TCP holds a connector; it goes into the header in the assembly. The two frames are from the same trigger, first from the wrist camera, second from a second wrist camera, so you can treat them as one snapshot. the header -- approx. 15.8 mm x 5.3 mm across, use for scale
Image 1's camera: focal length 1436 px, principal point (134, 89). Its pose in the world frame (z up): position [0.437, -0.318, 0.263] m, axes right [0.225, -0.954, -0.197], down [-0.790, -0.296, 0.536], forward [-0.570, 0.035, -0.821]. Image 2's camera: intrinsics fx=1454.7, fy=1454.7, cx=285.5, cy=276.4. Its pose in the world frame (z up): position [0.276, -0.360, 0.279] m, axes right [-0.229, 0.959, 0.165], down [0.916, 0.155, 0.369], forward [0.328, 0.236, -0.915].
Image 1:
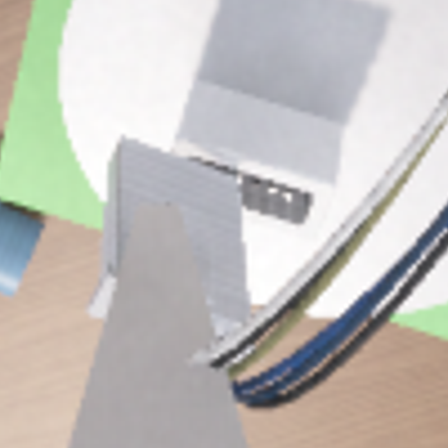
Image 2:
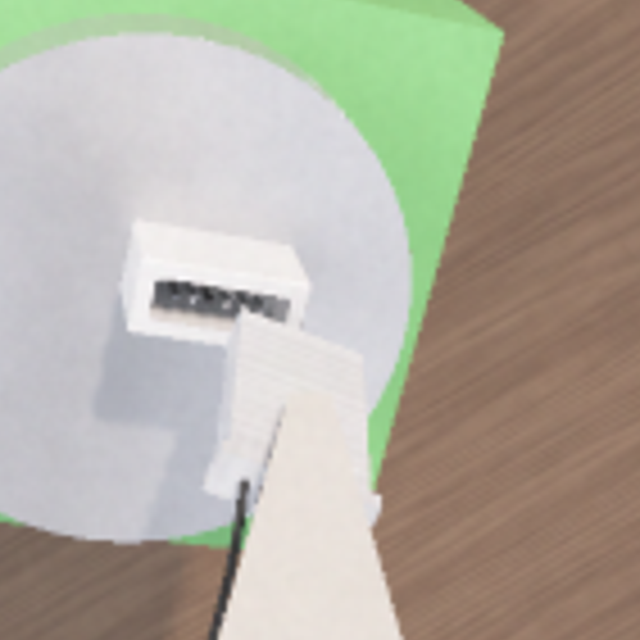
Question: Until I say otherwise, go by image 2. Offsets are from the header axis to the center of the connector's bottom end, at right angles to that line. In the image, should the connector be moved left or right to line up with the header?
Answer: Left
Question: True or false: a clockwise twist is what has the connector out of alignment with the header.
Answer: True
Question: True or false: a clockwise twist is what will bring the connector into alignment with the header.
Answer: False
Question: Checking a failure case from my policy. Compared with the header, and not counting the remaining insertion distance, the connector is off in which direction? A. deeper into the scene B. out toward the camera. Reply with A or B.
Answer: A
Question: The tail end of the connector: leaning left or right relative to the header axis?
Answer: left
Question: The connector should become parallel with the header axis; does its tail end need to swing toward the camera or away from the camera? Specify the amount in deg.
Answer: toward, 2°
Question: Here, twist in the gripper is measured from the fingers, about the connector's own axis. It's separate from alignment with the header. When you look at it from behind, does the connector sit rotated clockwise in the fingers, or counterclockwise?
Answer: clockwise
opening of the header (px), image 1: (246, 190)
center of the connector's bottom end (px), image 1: (173, 170)
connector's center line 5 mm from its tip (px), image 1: (173, 193)
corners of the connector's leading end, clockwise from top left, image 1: (121, 132), (240, 177), (224, 208), (105, 163)
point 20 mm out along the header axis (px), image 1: (220, 303)
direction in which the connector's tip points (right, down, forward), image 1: [0.02, -0.46, 0.89]
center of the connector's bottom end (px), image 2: (295, 346)
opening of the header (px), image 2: (220, 309)
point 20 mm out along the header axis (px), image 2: (244, 386)
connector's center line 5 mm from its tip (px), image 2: (295, 369)
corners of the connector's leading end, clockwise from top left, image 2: (242, 307), (364, 354), (347, 385), (226, 339)
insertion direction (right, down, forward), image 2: [-0.17, -0.37, 0.91]
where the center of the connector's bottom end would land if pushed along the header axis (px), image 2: (291, 336)
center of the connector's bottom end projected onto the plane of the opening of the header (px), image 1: (177, 155)
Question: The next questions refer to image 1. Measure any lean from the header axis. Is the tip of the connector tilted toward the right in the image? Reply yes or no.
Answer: no
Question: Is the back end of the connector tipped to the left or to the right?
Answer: right
